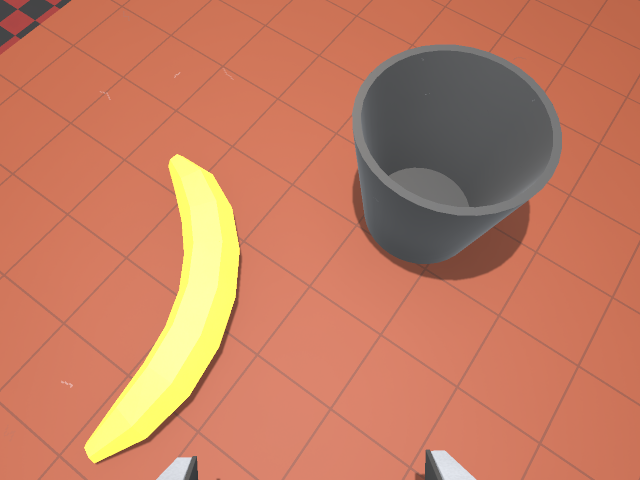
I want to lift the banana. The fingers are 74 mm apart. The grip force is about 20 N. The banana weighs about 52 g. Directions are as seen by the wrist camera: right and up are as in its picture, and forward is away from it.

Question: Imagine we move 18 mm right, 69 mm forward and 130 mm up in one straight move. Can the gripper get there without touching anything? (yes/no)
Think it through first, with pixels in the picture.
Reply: Path of the gripper's tip: (312, 468) to (354, 117)
Height above the table: 57 mm to 49 mm
After 83 mm, a finger hits the cup at (447, 229).
Answer: no

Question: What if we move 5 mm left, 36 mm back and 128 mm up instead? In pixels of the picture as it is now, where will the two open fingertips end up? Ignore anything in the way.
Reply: (144, 32) and (431, 31)

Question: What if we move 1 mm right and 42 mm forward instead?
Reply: (225, 425) and (407, 420)

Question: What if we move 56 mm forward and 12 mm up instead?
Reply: (228, 385) and (399, 382)

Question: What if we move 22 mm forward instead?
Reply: (212, 444) and (413, 439)

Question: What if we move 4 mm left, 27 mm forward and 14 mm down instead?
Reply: (205, 476) and (401, 471)
